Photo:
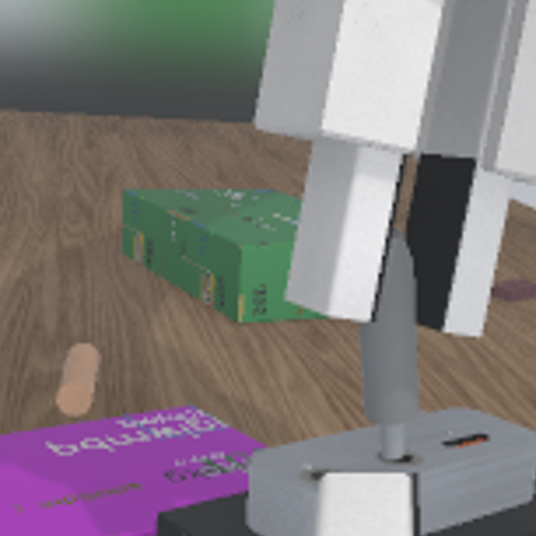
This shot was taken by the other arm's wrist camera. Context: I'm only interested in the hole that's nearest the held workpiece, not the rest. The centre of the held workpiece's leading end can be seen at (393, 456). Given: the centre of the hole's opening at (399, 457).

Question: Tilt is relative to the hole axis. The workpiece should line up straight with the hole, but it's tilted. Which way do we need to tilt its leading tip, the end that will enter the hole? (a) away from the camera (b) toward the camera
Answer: b

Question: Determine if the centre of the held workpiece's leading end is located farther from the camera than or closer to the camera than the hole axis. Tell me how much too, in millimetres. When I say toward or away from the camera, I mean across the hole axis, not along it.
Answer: Hard to tell from this view: probably between 9.0 mm closer and 1.0 mm farther. I'd look again from closer, or from another side.

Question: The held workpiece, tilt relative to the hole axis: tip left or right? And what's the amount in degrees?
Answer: 7° right
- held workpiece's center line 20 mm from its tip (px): (389, 375)
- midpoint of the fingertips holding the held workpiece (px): (382, 318)
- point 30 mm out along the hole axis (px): (411, 327)
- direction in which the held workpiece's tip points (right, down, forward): [0.06, 0.90, 0.43]
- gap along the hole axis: 0.6 mm
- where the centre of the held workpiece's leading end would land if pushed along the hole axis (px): (393, 458)
